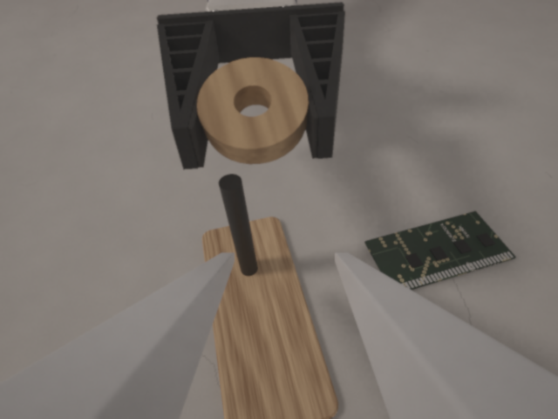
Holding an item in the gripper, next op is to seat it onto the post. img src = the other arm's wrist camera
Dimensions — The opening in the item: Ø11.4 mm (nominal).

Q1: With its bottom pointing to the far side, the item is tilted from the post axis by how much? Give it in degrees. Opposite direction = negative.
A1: 20
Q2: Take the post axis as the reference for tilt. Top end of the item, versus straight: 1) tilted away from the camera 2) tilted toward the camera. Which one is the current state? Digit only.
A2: 2
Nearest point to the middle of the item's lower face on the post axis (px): (217,123)
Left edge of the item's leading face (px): (204,128)
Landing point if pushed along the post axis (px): (262,178)
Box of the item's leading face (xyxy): [204, 78, 306, 164]
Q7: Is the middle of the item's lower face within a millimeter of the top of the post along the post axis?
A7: No
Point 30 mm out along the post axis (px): (215,113)
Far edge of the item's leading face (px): (247,79)
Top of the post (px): (230,181)
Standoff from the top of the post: 2.63 cm
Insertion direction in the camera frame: [0.04, 0.66, 0.75]
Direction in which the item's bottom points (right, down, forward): [0.02, 0.36, 0.93]
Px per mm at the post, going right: 2.7
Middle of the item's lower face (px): (255,119)
